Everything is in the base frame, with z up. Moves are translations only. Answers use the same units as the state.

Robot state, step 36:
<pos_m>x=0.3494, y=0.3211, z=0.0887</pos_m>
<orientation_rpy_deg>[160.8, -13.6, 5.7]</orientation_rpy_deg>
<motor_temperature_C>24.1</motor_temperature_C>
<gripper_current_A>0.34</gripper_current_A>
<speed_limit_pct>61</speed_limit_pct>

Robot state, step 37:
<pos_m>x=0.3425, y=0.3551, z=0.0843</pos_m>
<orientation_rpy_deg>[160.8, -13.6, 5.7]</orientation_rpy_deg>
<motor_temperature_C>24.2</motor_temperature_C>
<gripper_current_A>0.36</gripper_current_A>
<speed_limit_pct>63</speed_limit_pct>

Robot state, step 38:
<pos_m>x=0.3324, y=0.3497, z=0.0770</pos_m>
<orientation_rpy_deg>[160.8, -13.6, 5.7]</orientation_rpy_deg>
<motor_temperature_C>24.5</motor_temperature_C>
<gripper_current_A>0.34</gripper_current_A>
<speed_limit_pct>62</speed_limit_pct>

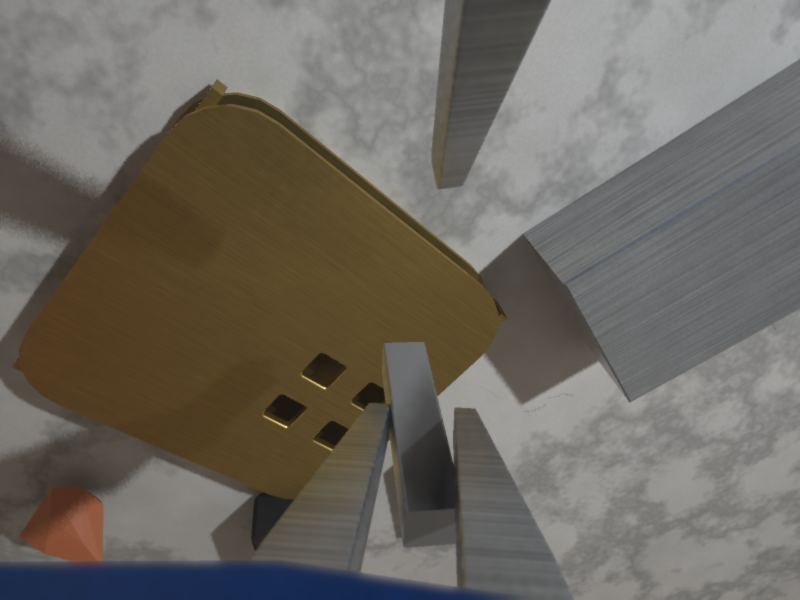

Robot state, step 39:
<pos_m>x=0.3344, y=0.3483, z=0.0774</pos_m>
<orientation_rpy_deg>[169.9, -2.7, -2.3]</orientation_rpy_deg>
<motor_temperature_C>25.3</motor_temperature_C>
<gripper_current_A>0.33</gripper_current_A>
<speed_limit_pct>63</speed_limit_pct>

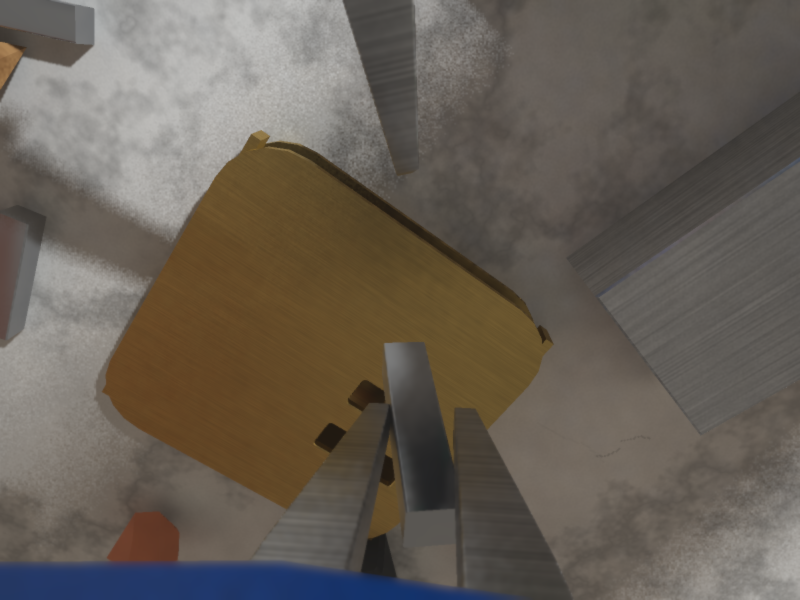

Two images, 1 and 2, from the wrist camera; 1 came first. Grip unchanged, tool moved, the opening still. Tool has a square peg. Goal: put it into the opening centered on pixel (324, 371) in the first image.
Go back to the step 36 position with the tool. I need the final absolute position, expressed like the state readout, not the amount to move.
x=0.3494, y=0.3211, z=0.0887
